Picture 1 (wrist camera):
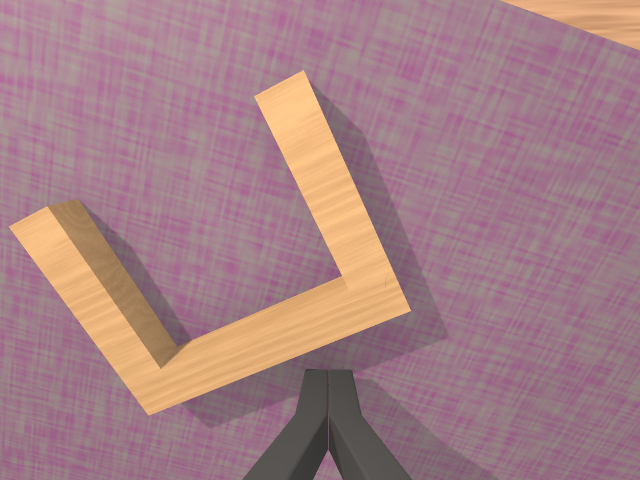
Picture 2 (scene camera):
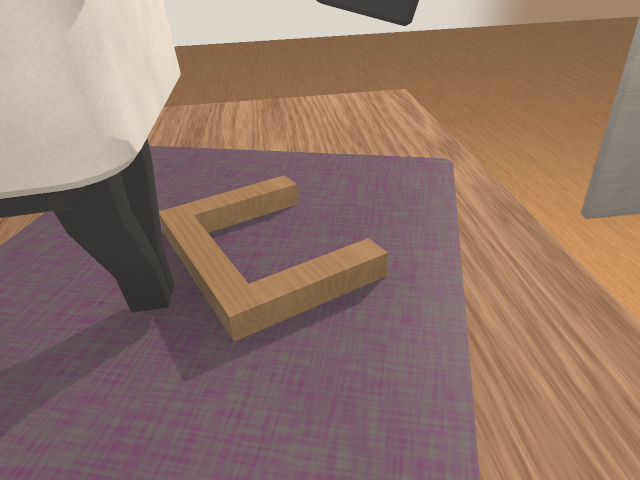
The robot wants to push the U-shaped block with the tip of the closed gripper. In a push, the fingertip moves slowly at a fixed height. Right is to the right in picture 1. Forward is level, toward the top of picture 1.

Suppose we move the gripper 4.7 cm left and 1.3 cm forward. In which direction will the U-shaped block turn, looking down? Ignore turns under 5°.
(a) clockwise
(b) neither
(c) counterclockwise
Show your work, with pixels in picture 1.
The push goes from [328, 387] to [211, 357].
In picture 1, it goes mostly left.
The center of mass is at [235, 287].
The push's line passes below the center of mass.
Pushing left, below the center of mass, turns it clockwise.
Answer: a
